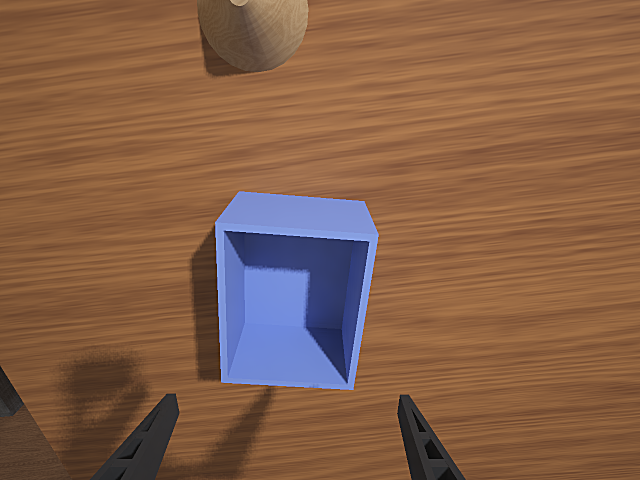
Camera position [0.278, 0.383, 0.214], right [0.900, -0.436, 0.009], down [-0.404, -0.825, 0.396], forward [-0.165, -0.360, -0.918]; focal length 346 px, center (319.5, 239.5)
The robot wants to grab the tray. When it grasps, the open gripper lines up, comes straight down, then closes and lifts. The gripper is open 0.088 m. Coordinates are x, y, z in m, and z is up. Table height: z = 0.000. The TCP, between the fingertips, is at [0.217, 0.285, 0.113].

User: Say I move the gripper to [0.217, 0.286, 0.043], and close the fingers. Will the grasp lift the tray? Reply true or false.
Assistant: true

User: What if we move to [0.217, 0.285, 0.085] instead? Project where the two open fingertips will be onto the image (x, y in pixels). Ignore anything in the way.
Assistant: [199, 354] and [385, 354]

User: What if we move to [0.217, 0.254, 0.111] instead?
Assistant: [221, 446] and [422, 446]

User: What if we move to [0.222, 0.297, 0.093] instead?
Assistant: [186, 343] and [388, 344]

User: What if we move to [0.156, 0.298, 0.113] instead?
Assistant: [34, 430] and [248, 430]

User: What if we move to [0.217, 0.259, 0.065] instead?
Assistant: [236, 362] and [396, 362]

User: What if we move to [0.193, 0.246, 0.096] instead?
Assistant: [196, 440] and [373, 441]

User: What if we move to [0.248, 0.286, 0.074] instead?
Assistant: [259, 315] and [439, 316]
